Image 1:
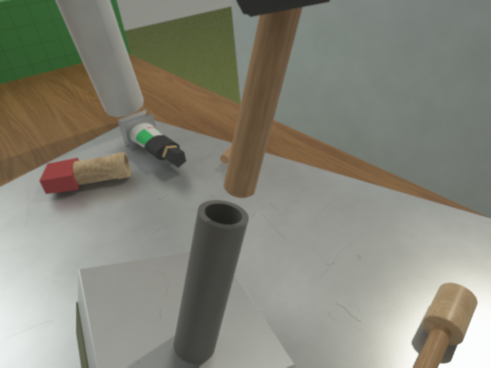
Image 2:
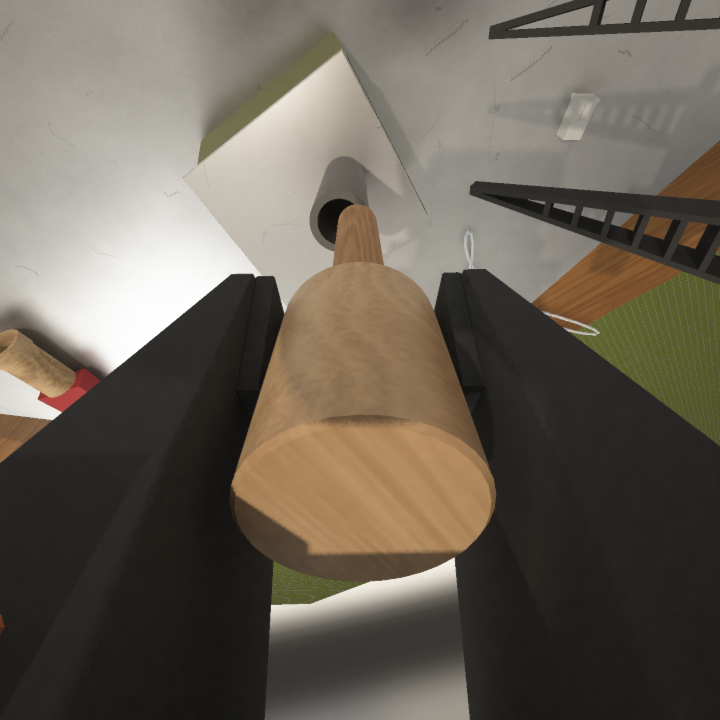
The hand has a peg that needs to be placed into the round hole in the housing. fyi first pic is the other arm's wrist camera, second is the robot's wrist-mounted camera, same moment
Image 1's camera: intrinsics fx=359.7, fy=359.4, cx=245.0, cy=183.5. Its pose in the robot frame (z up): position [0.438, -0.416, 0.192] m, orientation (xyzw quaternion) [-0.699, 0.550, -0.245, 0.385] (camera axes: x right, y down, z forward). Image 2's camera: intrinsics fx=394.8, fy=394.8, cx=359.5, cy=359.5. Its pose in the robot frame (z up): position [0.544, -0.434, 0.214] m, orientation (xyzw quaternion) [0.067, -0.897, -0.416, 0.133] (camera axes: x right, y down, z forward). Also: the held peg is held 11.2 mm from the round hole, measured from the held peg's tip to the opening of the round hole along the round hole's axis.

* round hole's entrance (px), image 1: (223, 213)
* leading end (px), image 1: (238, 191)
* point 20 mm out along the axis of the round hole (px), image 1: (236, 156)
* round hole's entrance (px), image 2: (339, 222)
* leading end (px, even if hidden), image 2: (357, 223)
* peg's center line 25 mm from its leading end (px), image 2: (358, 260)
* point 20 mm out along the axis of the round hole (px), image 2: (337, 247)
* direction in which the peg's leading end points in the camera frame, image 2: [-0.01, -0.57, 0.82]
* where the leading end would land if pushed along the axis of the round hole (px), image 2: (357, 211)
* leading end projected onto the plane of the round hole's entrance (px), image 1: (230, 223)
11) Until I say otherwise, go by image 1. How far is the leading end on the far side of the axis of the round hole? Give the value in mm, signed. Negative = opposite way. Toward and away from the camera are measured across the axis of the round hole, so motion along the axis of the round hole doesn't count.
-4.6
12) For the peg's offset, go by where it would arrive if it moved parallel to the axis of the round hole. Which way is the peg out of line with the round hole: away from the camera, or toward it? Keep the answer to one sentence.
It is out of line toward the camera.
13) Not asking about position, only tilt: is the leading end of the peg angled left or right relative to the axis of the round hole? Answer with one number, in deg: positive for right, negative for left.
0.0
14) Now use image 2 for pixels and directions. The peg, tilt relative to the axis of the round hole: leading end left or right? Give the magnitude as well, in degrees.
0.0°
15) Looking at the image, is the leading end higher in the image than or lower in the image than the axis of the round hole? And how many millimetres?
2.9 mm higher
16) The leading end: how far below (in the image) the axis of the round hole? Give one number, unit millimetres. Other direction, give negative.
-2.9
